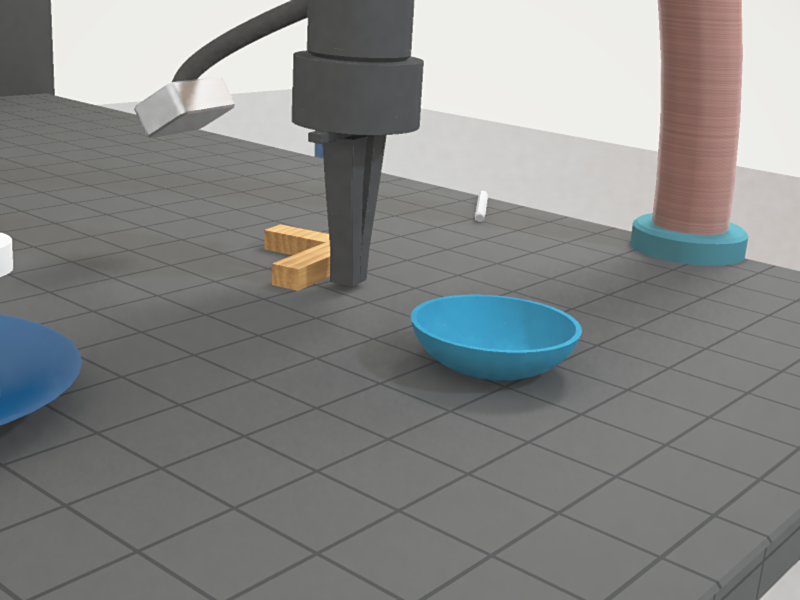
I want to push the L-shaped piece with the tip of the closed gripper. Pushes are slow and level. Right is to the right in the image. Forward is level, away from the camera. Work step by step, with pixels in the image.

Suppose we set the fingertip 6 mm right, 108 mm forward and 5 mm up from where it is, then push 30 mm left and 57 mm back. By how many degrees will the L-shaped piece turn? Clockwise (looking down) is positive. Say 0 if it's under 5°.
Center of mass: [313, 254]
Path: [363, 233] to [317, 251]
The line of the push goes through the center of mass.
That leaves almost no lever to turn it.
Answer: 0
